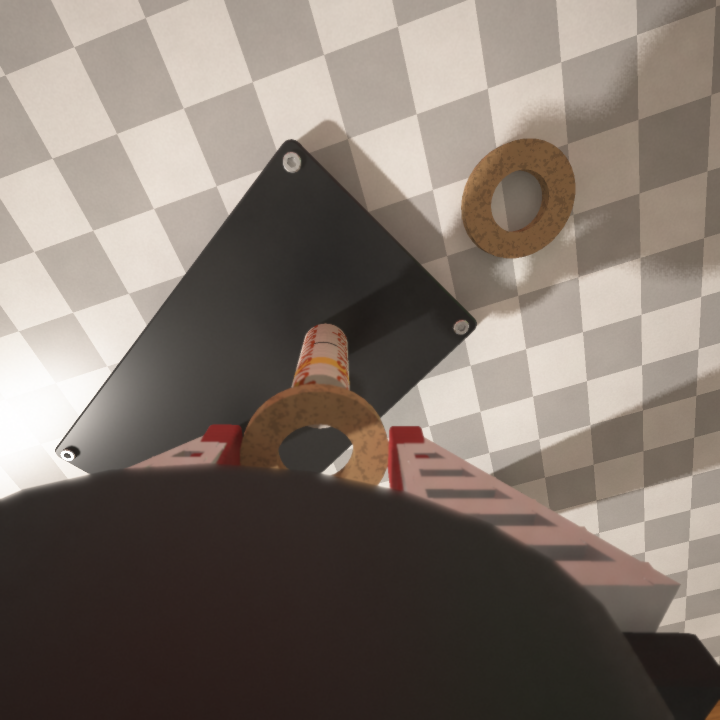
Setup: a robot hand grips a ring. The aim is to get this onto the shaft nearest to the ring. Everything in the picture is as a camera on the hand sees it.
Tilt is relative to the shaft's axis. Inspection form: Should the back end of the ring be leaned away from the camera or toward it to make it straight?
The back end should be leaned 2° away from the camera.
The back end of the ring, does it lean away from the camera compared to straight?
No
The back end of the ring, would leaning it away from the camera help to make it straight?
Yes
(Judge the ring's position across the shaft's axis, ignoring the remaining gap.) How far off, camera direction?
11.8 mm too far from the camera.
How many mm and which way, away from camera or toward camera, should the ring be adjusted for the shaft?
11.8 mm toward the camera.
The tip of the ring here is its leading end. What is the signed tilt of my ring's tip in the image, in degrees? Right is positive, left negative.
-4°
